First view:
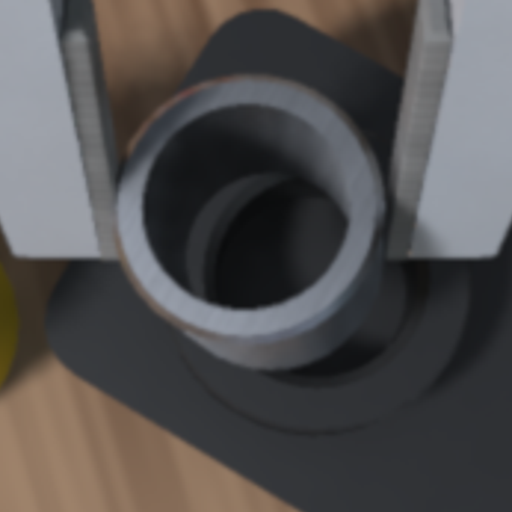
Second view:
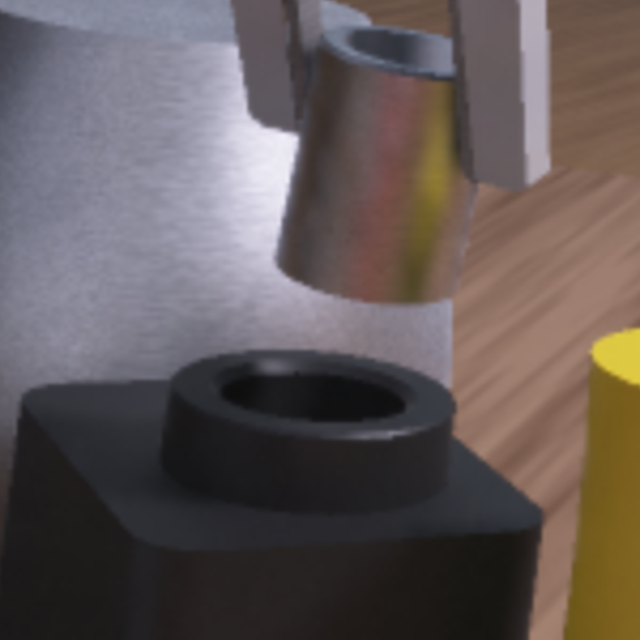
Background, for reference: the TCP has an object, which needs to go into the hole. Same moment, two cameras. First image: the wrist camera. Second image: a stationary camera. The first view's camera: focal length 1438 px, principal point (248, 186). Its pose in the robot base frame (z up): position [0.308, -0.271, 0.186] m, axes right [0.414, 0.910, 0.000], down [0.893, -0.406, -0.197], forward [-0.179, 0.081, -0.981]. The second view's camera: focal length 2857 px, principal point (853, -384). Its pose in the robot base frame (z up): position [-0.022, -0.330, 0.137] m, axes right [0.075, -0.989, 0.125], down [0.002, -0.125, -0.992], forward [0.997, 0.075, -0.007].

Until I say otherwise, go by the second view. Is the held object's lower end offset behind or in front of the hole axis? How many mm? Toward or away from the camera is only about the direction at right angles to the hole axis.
in front, 2.6 mm
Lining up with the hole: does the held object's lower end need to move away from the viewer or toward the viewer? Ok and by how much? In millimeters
away, 2.6 mm
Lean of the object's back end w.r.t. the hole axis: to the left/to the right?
right
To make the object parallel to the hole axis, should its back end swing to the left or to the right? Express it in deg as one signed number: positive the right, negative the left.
-4
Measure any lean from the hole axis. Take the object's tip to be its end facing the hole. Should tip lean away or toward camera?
toward
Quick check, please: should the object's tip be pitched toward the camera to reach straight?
Yes
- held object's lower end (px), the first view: (271, 256)
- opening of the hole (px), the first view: (316, 273)
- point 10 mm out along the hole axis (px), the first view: (321, 259)
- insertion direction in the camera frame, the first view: [0.00, 0.20, 0.98]
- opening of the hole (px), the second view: (314, 389)
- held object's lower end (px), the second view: (366, 273)
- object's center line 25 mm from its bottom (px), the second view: (410, 55)
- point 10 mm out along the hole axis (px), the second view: (325, 301)
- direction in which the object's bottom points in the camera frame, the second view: [-0.20, 0.98, 0.05]
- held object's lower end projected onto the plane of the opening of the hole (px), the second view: (350, 399)
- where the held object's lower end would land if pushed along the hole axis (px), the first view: (269, 277)
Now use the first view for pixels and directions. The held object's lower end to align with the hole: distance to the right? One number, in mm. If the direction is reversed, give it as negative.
4.8
